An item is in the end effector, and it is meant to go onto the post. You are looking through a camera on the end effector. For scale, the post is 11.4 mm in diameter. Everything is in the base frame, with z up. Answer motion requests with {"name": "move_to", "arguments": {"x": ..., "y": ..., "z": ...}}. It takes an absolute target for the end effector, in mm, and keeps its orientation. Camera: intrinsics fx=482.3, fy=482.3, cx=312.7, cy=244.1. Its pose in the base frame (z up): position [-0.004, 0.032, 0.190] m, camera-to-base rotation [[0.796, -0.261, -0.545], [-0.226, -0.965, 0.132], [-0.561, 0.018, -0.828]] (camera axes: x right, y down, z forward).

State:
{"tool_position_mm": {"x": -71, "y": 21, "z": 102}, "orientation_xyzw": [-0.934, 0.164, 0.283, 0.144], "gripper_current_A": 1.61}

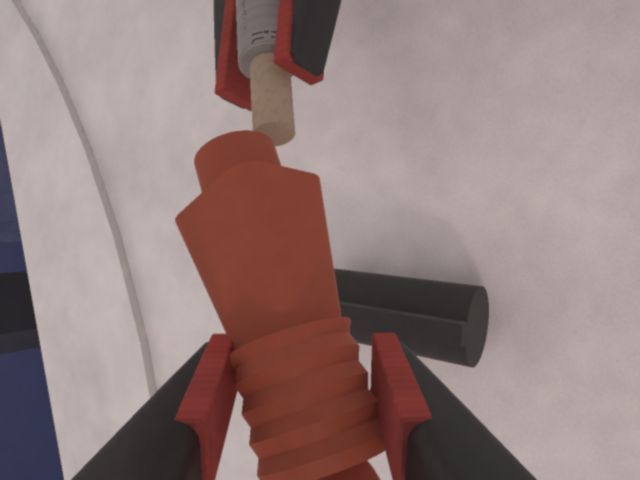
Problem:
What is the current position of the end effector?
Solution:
{"x": -71, "y": 21, "z": 102}
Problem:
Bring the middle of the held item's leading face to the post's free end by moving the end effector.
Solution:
{"name": "move_to", "arguments": {"x": -67, "y": 27, "z": 89}}
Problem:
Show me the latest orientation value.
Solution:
[-0.934, 0.164, 0.283, 0.144]
